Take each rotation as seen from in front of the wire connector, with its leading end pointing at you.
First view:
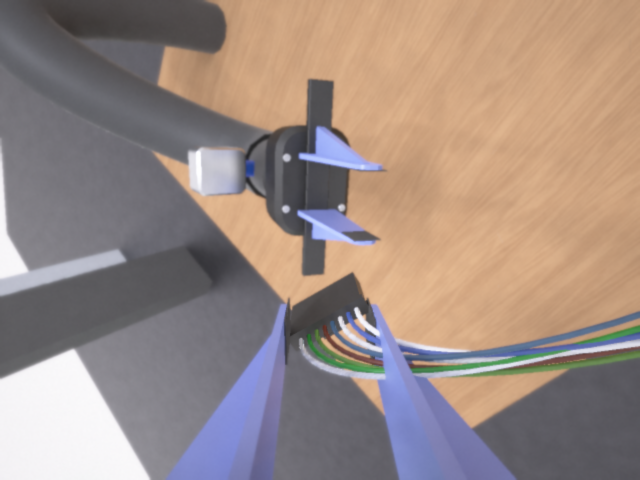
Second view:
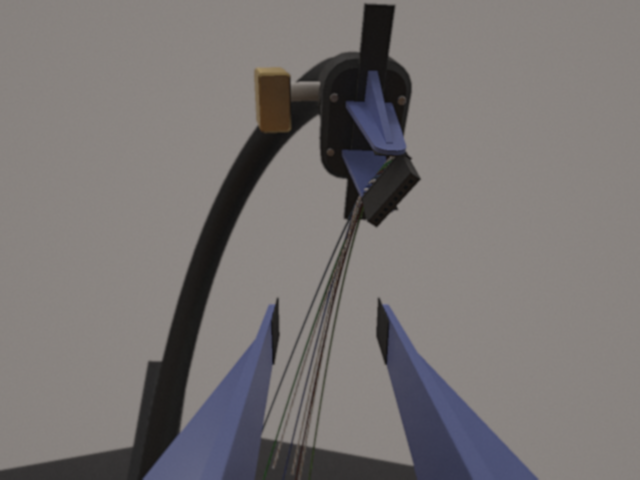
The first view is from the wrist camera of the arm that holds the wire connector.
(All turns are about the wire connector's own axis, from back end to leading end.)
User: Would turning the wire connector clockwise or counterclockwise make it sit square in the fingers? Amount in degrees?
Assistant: Counterclockwise, 32 degrees
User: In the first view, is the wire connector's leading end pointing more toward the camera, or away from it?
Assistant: Away
